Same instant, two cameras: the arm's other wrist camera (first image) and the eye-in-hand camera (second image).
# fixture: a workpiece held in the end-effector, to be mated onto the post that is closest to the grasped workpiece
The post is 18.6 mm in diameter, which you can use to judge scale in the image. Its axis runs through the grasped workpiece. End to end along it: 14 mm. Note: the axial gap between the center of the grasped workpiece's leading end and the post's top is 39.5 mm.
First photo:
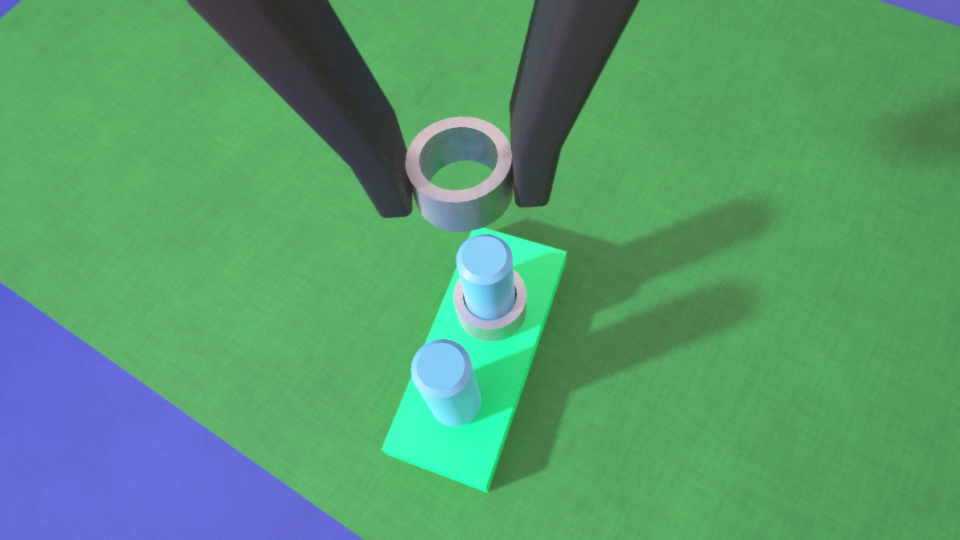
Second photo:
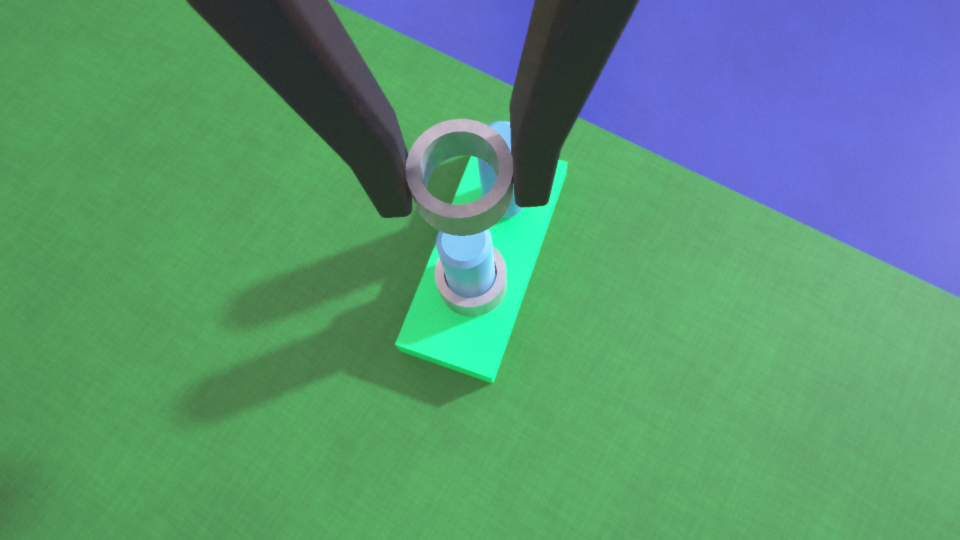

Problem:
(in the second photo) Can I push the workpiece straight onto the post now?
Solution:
Not yet. Swing the workpiece's back end 3.6° further from the camera, pivoting on its bottom. Move the workpiece 2.8 mm to the left and 1.4 mm further from the camera. Then slide it straight on.
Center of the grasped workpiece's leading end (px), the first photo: x=463, y=190
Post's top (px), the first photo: x=484, y=256
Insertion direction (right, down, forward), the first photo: [0.08, 0.43, 0.90]
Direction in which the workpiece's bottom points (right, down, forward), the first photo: [0.08, 0.48, 0.87]
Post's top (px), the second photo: x=463, y=240
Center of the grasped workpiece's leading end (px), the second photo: x=463, y=189
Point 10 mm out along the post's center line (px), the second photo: x=461, y=228
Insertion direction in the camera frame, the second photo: [0.06, 0.34, 0.94]
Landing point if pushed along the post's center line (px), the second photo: x=472, y=242
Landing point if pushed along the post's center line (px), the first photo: x=475, y=254

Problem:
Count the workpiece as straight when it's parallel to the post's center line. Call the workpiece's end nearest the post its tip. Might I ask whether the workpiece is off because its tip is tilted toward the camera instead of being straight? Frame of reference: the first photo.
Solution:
Yes

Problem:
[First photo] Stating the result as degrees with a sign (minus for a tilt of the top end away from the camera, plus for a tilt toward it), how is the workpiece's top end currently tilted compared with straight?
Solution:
-3.6°
